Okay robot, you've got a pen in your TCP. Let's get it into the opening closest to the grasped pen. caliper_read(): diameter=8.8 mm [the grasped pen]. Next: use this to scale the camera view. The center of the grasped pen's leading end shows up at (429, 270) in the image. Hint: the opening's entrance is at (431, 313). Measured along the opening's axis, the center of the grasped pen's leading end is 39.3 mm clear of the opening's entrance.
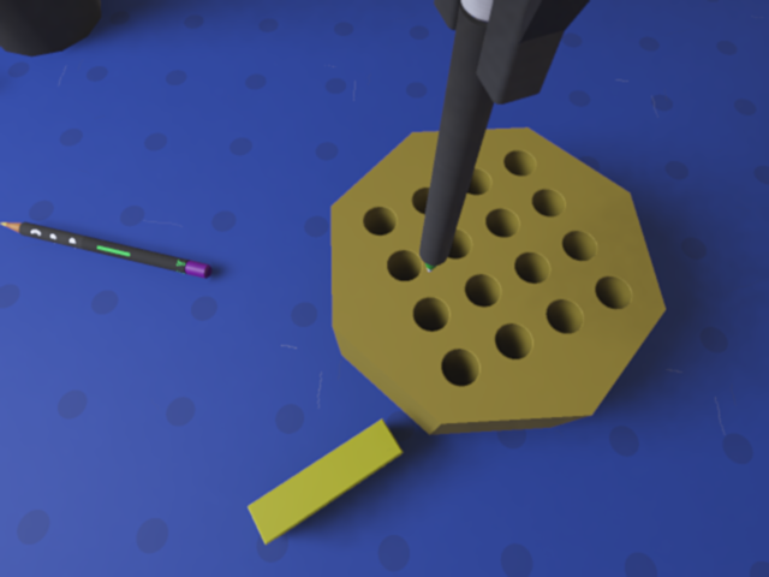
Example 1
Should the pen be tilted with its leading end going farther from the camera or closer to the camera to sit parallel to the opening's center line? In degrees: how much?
0°
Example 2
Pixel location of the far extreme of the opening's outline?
(435, 297)
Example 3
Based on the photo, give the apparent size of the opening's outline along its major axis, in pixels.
36
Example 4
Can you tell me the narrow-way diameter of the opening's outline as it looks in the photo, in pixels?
34
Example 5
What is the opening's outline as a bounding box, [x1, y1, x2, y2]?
[413, 297, 449, 331]
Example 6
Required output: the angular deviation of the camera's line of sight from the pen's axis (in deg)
25
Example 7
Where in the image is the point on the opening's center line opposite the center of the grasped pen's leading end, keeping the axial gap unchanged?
(443, 273)
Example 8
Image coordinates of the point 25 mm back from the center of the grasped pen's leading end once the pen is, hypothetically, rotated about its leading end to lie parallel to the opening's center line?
(438, 232)
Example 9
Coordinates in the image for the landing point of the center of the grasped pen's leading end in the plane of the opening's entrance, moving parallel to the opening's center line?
(420, 311)
